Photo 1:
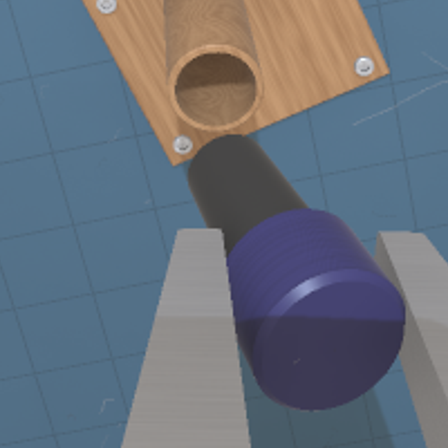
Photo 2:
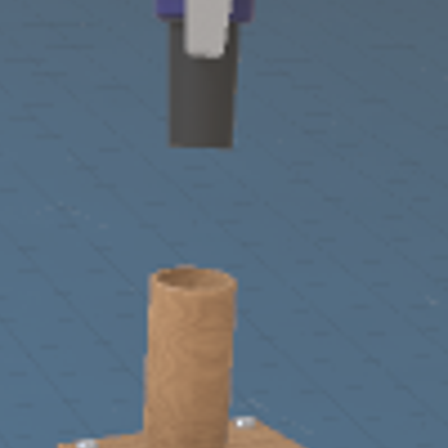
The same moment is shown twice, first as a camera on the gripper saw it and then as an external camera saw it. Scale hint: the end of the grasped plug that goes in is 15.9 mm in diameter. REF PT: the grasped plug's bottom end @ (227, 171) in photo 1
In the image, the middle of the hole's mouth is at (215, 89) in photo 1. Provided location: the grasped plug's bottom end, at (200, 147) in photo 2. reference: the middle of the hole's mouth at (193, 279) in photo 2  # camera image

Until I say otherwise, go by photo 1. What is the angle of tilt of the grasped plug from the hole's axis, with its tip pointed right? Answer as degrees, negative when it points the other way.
-14.3
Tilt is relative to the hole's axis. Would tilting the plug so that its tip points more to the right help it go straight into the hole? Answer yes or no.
yes
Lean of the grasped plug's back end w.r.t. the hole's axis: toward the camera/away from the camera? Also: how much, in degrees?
away, 2.4°
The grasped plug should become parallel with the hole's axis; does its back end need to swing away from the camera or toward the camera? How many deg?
toward, 2.4°
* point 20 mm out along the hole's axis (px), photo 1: (223, 140)
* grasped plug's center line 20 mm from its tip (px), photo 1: (269, 241)
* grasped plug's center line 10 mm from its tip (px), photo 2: (201, 101)
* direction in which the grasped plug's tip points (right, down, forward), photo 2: [-0.04, 0.98, 0.20]
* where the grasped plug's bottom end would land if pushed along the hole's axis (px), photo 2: (193, 279)
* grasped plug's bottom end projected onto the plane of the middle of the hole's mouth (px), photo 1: (215, 89)
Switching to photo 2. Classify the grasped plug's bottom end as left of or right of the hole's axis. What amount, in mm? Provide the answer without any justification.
0.0 mm
